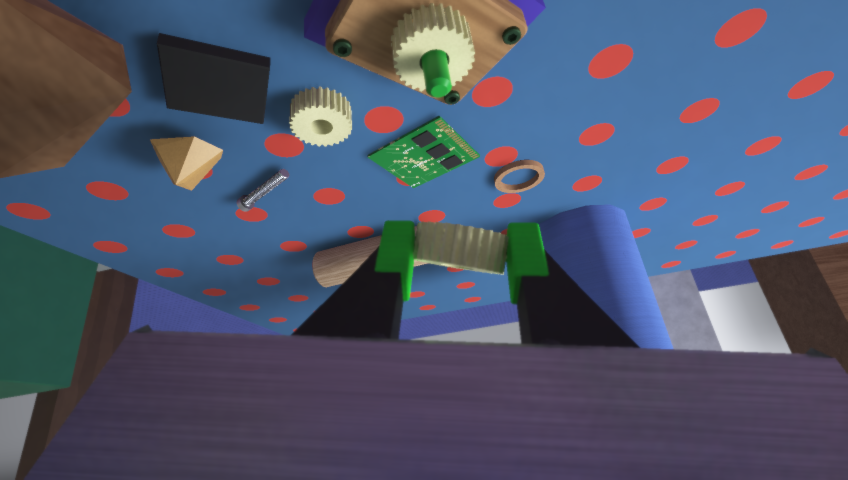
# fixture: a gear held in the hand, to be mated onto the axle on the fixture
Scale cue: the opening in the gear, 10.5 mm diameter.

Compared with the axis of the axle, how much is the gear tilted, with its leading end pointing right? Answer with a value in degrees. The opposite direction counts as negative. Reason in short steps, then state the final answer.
Leading end at (462, 231)
10 mm back along its center line: (457, 263)
If it were straight, that would be at (467, 260)
The difference has a component of 10.5 px left
At about 3.33 px/mm, that's 10.5 / 3.33 = 3.2 mm
Its rear end leans asin(3.2 / 10) = 19° that way, so its leading end points right
Answer: 19

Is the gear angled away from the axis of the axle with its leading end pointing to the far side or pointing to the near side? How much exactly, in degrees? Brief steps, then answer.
If it were straight, the gear would be seen about 64° from end-on
It's seen about 83° from end-on
Its rear end leans 83 - 64 = 19° to the far side, so its leading end points to the near side
Answer: 19° to the near side

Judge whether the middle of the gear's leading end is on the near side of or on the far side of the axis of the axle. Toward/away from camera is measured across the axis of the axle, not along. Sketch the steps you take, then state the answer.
Leading end at (462, 231), axle at (439, 91)
Gap along the axis ≈ 47.7 mm
Pushed straight on, it lands at (443, 111)
Its miss has a component of 20.4 px to the far side
Scale that way ≈ 2.05 px/mm
Offset = 20.4 / 2.05 = 10.0 mm
Answer: far side

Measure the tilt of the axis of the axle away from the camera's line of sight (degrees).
46

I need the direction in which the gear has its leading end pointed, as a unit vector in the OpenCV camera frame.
[0.17, -0.98, 0.09]

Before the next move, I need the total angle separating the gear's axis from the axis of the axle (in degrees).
26
